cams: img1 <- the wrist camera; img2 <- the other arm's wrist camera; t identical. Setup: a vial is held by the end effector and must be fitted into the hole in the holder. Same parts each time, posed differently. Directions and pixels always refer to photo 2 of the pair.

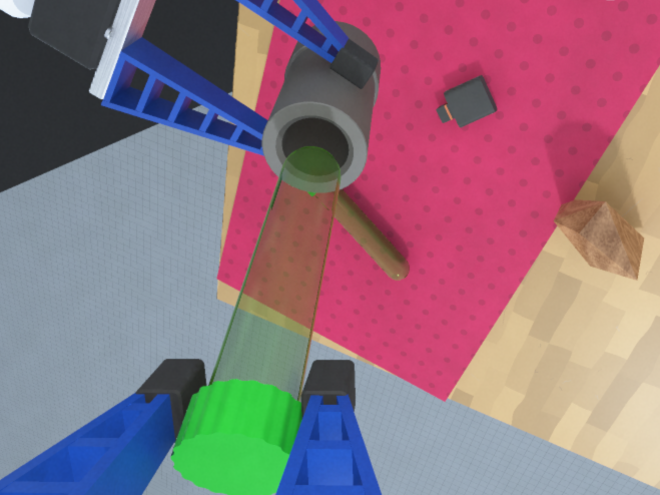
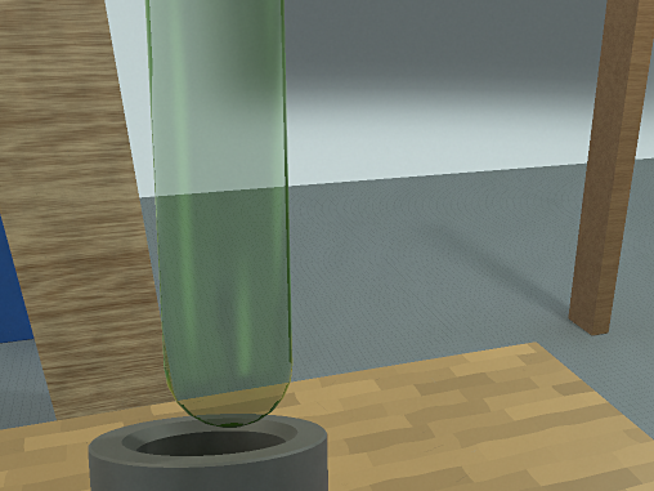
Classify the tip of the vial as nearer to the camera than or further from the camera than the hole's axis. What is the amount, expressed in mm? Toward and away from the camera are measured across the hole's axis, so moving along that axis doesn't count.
1.1 mm further

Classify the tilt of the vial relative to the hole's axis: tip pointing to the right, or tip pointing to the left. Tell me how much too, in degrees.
0°
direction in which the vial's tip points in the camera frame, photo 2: [0.00, 0.99, 0.16]

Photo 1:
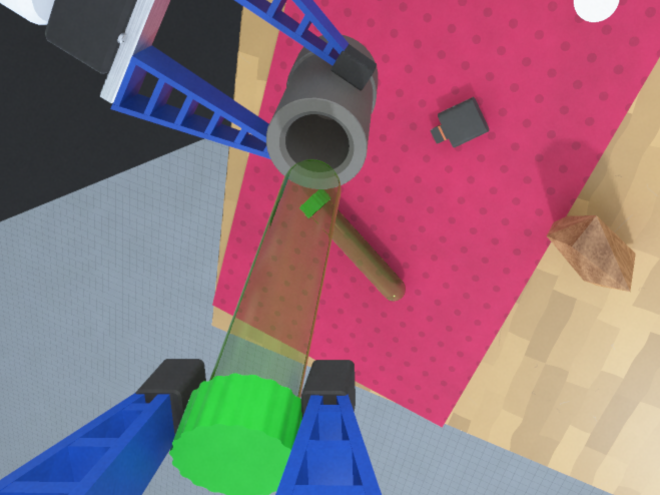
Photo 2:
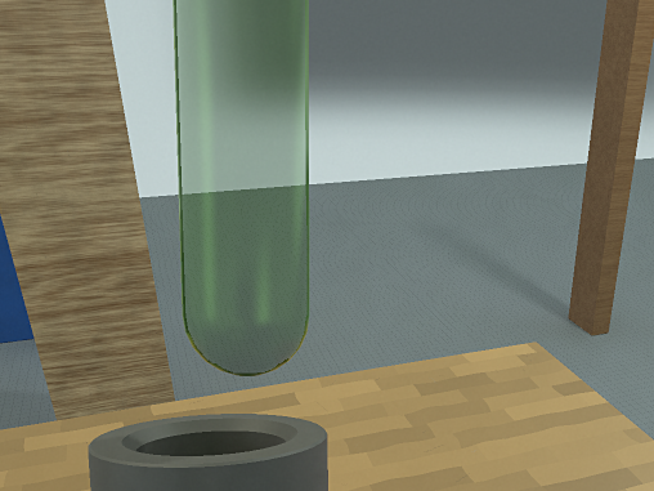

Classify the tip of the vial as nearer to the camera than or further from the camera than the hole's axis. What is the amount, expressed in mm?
2.5 mm further

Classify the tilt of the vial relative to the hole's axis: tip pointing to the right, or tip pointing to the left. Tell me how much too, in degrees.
1° left
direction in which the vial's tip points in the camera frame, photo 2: [-0.02, 0.99, 0.16]
